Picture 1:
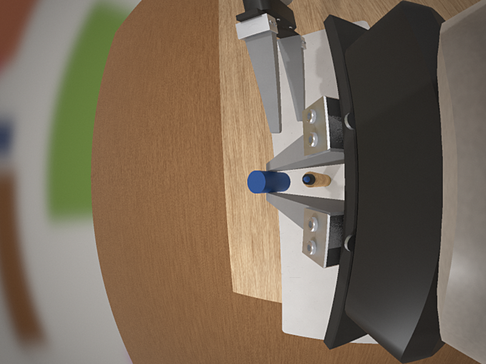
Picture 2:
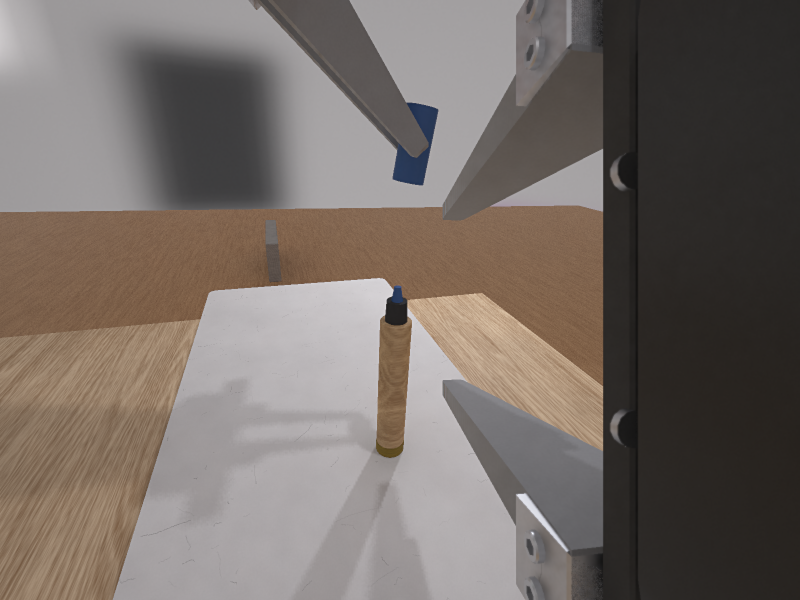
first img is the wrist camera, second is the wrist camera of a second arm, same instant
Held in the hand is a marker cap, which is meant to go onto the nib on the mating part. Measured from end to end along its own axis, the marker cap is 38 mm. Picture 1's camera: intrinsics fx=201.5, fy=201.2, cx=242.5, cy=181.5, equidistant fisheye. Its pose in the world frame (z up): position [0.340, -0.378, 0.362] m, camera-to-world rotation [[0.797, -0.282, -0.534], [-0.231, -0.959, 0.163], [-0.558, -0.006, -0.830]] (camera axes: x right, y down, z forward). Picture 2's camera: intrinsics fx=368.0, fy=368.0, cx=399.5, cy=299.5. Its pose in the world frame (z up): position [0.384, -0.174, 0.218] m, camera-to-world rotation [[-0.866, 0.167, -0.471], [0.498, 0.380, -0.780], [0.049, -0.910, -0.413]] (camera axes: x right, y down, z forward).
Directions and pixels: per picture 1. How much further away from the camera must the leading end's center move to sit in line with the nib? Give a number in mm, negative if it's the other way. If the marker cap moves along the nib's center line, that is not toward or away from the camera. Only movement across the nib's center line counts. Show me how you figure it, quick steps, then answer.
Picture 1: leading end at (282, 182), nib at (305, 179)
Picture 2: leading end at (407, 182), nib at (397, 286)
Let g be the gap along the axis, d the offset away from picture 1's camera, and s the offset downward in picture 1
s ≈ 3.9 mm
In picture 1 it looks 20.4 mm out along the axis: 0.28 g + 0.96 d - 0.03 s = 20.4
In picture 2 it looks 58.4 mm out along the axis: 0.92 g + 0.08 d + 0.37 s = 58.4
Solving: g = 61.6 mm, d = 3.4 mm
=> -3.4
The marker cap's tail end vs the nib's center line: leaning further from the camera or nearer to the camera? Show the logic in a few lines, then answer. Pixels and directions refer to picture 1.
Leading end at (282, 182)
30 mm back along its center line: (262, 182)
If it were straight, that would be at (267, 181)
The difference has a component of 4.9 px further from the camera
At about 1.14 px/mm, that's 4.9 / 1.14 = 4.3 mm
Its tail end leans asin(4.3 / 30) = 8° that way, so its leading end points nearer to the camera
=> Further
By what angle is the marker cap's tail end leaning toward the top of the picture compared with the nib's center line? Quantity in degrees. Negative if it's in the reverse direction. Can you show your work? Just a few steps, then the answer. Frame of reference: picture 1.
Leading end at (282, 182)
30 mm back along its center line: (262, 182)
If it were straight, that would be at (267, 181)
The difference has a component of 0.5 px toward the bottom of the picture
At about 1.29 px/mm, that's 0.5 / 1.29 = 0.4 mm
Its tail end leans asin(0.4 / 30) = 1° that way, so its leading end points toward the top of the picture
=> -1
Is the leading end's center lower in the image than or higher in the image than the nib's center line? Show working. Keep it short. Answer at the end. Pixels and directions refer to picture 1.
Leading end at (282, 182), nib at (305, 179)
Gap along the axis ≈ 61.3 mm
Pushed straight on, it lands at (302, 182)
Its miss has a component of 3.3 px toward the bottom of the picture
Scale that way ≈ 0.85 px/mm
Offset = 3.3 / 0.85 = 3.9 mm
=> Lower
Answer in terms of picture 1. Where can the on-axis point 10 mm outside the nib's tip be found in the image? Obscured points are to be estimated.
(302, 178)
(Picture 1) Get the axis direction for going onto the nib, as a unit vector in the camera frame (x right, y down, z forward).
[0.56, 0.01, 0.83]
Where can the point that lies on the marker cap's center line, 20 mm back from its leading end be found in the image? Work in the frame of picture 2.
(415, 143)
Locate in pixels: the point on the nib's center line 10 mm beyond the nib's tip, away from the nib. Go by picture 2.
(398, 271)
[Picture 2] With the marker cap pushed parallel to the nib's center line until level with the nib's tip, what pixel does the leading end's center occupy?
(402, 284)
